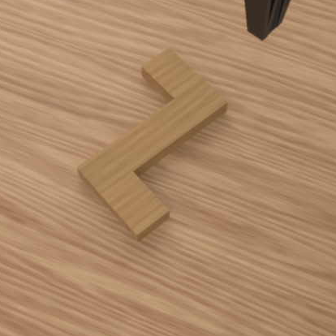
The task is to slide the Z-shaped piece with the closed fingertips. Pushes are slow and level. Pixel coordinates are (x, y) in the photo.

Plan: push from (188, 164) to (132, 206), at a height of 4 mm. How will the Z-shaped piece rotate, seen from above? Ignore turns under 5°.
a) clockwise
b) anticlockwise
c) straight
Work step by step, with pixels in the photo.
In the photo, it goes mostly left.
The center of mass is at (154, 138).
The push's line passes below the center of mass.
Pushing left, below the center of mass, turns it clockwise.
Answer: a
